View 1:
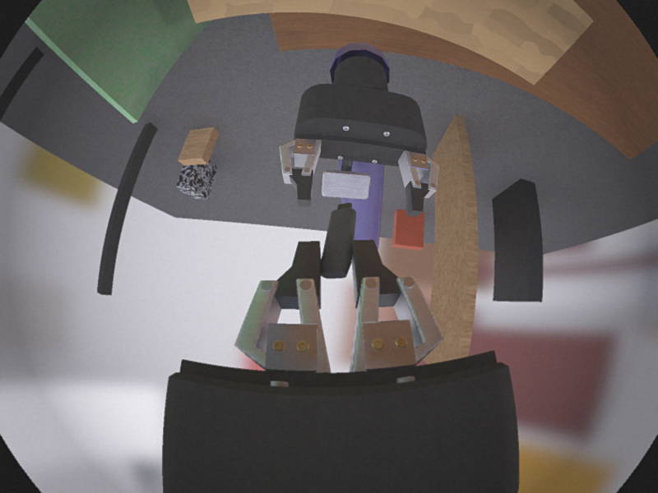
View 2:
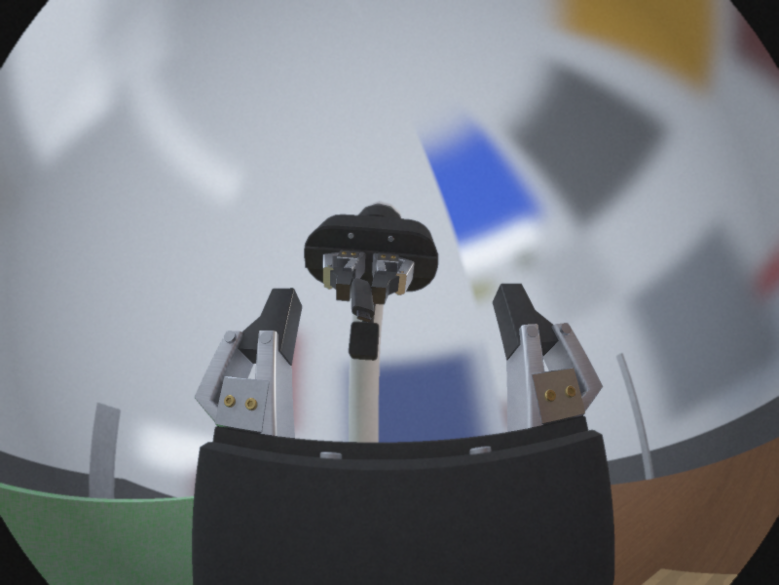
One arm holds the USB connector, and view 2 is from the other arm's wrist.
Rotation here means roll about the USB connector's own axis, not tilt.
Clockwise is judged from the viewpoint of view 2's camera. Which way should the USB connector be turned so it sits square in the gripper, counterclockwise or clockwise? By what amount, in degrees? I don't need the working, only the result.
Counterclockwise, 19 deg

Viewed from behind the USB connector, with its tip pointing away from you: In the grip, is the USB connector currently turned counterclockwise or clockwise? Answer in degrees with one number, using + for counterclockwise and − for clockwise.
19

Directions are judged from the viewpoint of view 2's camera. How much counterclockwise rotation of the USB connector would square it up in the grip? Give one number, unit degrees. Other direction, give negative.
19

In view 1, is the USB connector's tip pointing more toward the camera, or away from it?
Away

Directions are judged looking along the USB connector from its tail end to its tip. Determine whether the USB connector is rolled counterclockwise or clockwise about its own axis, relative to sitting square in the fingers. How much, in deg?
Counterclockwise, 19 deg
